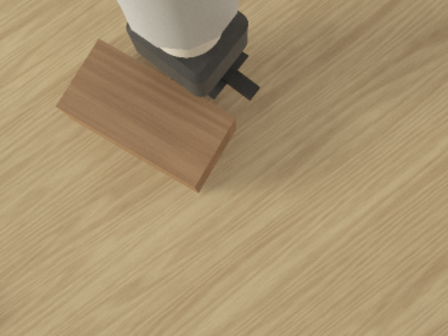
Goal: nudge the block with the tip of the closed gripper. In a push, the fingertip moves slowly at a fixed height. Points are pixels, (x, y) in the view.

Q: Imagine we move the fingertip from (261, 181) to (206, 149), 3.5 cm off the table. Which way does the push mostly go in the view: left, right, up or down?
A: left

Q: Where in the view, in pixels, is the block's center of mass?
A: (150, 118)

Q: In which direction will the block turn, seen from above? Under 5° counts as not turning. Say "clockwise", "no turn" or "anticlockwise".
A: no turn
